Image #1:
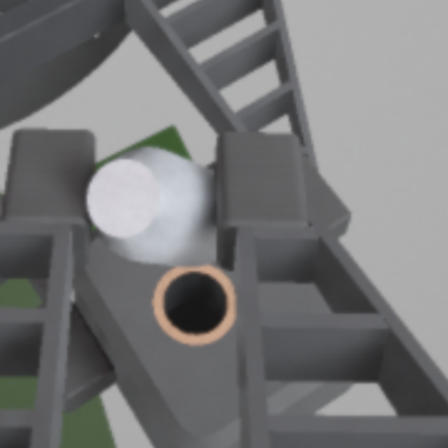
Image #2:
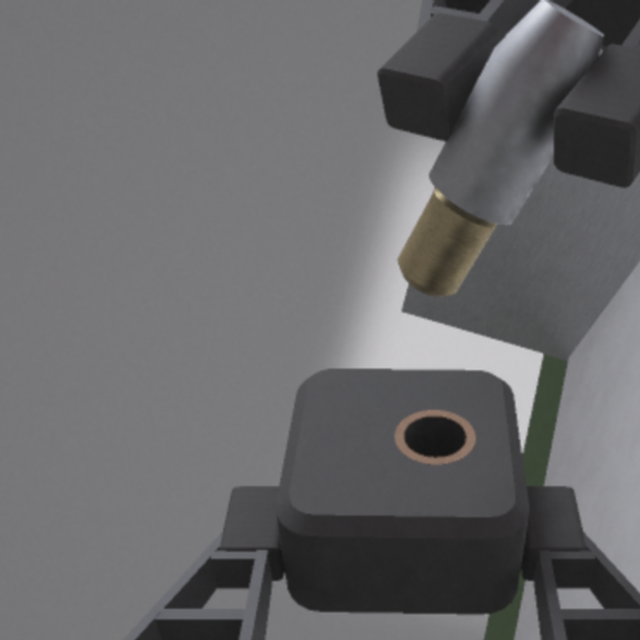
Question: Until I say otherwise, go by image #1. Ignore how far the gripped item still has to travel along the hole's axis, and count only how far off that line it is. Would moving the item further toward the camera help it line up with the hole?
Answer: Yes
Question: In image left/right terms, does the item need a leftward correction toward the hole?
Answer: Yes
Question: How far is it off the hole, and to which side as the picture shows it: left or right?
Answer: 2.4 mm to the right
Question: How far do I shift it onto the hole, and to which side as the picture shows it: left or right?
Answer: 2.4 mm to the left
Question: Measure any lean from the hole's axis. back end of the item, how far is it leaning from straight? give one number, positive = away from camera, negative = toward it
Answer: -22°
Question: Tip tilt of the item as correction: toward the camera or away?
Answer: As correction, the tip should be tilted 22° toward the camera.
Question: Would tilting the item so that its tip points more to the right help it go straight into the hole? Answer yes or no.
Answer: no
